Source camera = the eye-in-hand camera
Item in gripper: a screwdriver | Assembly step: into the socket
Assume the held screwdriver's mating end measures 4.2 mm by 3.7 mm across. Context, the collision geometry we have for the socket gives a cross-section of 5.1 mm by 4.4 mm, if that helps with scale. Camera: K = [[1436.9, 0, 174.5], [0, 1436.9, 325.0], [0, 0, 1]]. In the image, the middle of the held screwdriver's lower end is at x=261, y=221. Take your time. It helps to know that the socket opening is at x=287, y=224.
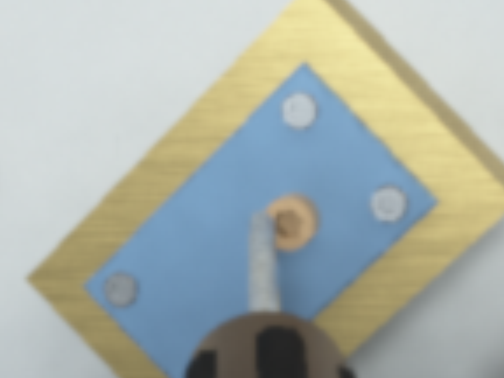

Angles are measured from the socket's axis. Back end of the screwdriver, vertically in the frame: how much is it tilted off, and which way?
10°, down

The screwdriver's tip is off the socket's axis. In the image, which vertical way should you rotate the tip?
Down

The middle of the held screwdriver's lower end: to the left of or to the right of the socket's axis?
left

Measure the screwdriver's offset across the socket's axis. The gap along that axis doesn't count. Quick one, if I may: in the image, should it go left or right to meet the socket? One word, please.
right

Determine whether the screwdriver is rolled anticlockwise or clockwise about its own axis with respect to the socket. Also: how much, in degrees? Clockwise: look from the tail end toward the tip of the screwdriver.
Hard to tell from this view: probably between 22° clockwise and 11° anticlockwise. A closer look or another angle would help.

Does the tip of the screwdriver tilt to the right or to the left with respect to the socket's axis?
left

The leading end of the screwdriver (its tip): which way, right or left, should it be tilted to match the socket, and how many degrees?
Right, 13°

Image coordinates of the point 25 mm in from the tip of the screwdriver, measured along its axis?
x=263, y=276

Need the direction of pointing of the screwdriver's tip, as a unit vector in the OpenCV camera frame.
[0.04, -0.38, 0.92]

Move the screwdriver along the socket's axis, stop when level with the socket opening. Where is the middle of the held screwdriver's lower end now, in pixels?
x=271, y=215

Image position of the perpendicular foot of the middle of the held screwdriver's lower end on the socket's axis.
x=278, y=230

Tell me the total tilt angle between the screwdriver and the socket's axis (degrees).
16
